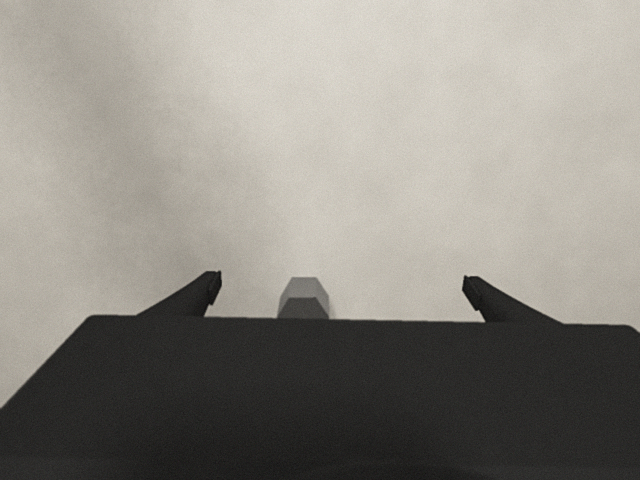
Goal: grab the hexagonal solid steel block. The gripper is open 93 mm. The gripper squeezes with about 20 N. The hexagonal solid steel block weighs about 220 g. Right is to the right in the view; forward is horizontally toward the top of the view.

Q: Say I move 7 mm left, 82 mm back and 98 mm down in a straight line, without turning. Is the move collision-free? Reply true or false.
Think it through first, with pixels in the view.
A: Path of the gripper's tip: [342, 280] to [323, 327]
Height above the table: 146 mm to 48 mm
Nothing is in the way.
Answer: true
